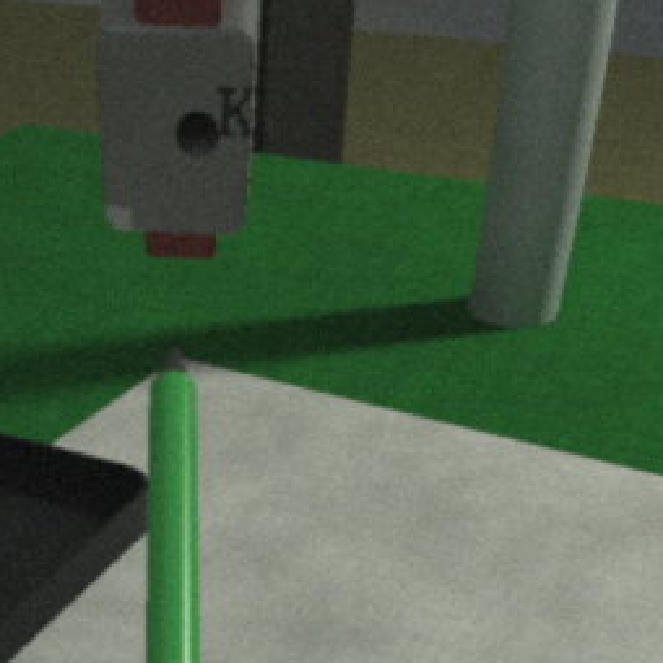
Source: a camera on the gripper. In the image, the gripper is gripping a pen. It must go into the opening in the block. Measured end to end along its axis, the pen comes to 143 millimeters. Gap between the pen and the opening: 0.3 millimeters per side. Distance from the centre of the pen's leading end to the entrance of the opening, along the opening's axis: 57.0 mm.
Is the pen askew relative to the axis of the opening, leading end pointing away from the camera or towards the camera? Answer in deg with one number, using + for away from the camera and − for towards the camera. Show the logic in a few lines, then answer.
Leading end at (172, 342)
50 mm back along its center line: (172, 558)
If it were straight, that would be at (148, 550)
The difference has a component of 4.9 px away from the camera
At about 4.57 px/mm, that's 4.9 / 4.57 = 1.1 mm
Its rear end leans asin(1.1 / 50) = 1° that way, so its leading end points towards the camera
=> -1
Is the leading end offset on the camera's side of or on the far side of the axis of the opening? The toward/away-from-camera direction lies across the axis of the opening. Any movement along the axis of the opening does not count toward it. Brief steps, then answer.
Leading end at (172, 342), opening at (197, 134)
Gap along the axis ≈ 57.0 mm
Pushed straight in, it lands at (194, 157)
Its miss has a component of 23.4 px away from the camera
Scale that way ≈ 5.15 px/mm
Offset = 23.4 / 5.15 = 4.5 mm
=> Far side
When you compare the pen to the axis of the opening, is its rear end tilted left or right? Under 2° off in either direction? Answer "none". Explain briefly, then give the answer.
Leading end at (172, 342)
50 mm back along its center line: (172, 558)
If it were straight, that would be at (148, 550)
The difference has a component of 25.4 px right
At about 6.35 px/mm, that's 25.4 / 6.35 = 4.0 mm
Its rear end leans asin(4.0 / 50) = 5° that way, so its leading end points left
=> Right
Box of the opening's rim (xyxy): [175, 111, 219, 157]
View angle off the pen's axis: 38°
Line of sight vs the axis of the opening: 29°
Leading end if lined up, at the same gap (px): (175, 320)
